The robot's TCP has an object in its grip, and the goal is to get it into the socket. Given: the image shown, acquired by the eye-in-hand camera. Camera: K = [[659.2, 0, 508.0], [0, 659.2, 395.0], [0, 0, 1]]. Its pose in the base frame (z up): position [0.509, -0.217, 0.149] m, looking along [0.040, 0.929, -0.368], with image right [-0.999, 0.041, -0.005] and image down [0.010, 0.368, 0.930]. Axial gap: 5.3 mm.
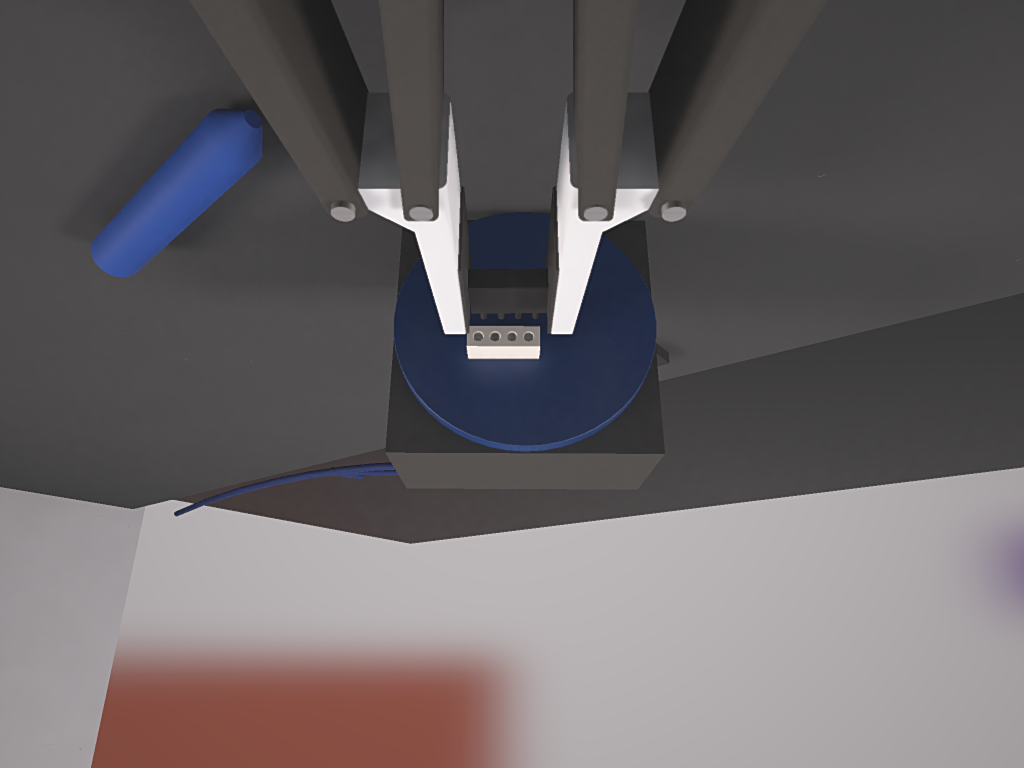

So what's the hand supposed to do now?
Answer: Tilt the object's back end 2° to the far side, pivoting on its leading end. Shift the object 1.9 mm left and 4.0 mm to the near side. Then guide it straight in.

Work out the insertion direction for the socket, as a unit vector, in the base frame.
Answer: [0.04, 1.00, 0.00]

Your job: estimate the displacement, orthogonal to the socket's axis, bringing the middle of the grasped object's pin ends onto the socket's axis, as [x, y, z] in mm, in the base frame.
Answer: [1.9, -0.1, 4.0]

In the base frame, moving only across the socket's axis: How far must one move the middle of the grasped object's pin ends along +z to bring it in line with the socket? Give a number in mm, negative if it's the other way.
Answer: 4.0

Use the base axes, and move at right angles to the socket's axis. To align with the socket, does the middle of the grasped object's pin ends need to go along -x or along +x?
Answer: +x
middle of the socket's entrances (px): (503, 336)
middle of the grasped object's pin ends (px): (509, 316)
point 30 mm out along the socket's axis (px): (502, 284)
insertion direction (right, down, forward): [0.00, 0.37, 0.93]
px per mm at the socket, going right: 3.3
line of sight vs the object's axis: 26°
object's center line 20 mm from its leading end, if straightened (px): (509, 280)
